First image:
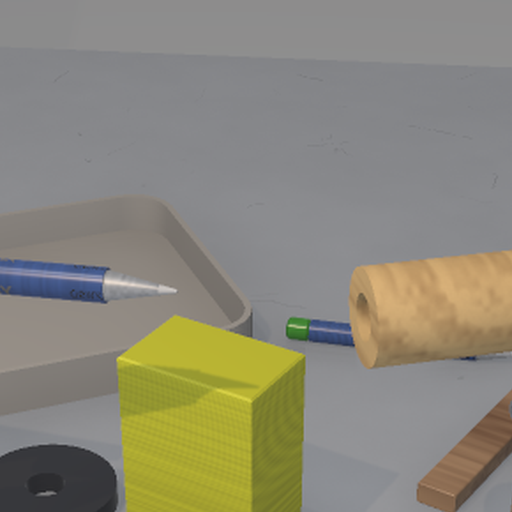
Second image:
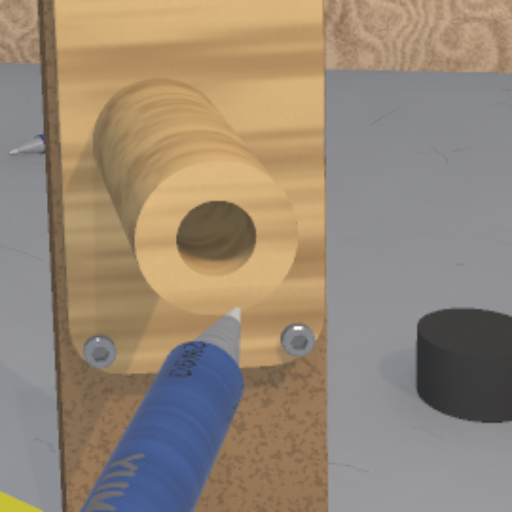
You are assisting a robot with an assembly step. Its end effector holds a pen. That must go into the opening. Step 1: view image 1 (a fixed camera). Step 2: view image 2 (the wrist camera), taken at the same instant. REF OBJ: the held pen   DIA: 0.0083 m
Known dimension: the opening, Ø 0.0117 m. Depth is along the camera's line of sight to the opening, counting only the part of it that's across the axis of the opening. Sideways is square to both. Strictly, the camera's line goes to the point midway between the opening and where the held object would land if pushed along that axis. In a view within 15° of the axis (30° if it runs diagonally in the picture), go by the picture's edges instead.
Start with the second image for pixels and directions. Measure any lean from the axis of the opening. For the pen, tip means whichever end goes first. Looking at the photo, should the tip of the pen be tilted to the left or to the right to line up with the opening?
To the left.

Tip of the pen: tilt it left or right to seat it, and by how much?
Left by 23°

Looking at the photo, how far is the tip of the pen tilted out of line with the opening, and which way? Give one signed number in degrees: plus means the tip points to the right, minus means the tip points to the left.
23°

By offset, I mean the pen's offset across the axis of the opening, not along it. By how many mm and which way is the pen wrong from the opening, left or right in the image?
2 mm left

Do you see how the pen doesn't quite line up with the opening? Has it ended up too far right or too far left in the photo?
It's ended up too far left.

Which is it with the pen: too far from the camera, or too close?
Too close to the camera, 11 mm.

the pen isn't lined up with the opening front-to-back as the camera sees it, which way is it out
forward, toward the camera
